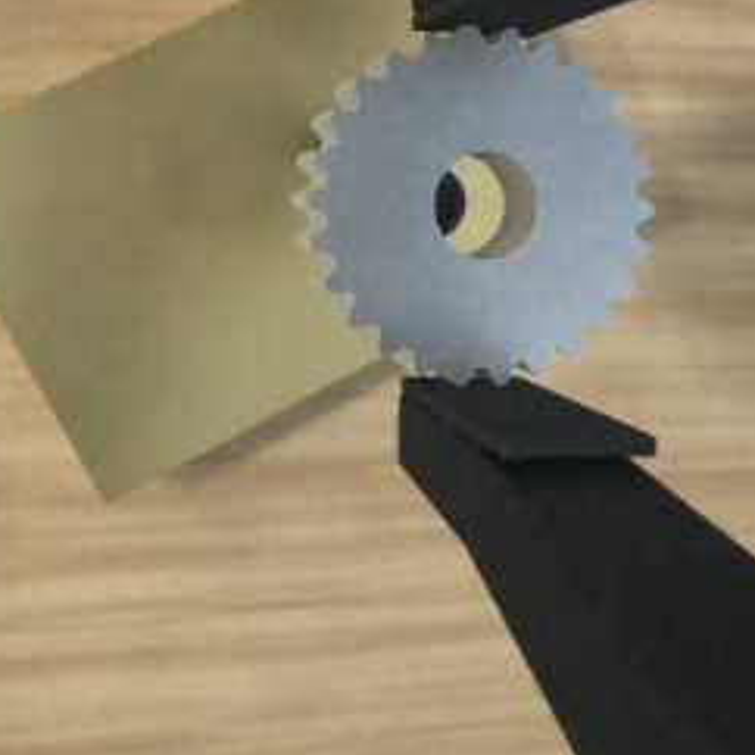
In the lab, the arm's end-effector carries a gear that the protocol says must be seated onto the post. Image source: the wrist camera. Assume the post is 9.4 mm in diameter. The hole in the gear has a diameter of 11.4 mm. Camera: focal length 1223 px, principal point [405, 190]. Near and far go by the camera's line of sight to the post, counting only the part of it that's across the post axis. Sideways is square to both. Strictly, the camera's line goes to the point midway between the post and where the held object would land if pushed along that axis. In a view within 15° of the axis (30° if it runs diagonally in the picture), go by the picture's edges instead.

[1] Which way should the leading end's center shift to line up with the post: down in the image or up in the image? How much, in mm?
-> 1.4 mm down
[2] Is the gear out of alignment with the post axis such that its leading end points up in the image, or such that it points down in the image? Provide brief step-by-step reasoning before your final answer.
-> Leading end at [456, 204]
10 mm back along its center line: [483, 205]
If it were straight, that would be at [482, 217]
The difference has a component of 11.1 px up in the image
At about 9.4 px/mm, that's 11.1 / 9.4 = 1.2 mm
Its tail end leans asin(1.2 / 10) = 7° that way, so its leading end points down in the image
Answer: down
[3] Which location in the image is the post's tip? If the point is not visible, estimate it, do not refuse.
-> [432, 205]
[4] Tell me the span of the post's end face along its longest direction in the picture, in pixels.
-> 51
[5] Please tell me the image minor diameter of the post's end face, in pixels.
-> 49
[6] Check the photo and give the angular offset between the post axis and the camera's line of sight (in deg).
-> 17
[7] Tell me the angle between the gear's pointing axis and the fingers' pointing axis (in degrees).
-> 0
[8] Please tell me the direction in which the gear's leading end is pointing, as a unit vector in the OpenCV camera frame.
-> [-0.24, 0.00, 0.97]
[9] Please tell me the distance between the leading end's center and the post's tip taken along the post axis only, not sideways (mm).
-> 6.0
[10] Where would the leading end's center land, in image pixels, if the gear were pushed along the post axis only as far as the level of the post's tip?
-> [443, 197]
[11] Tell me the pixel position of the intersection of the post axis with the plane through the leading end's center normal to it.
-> [445, 212]
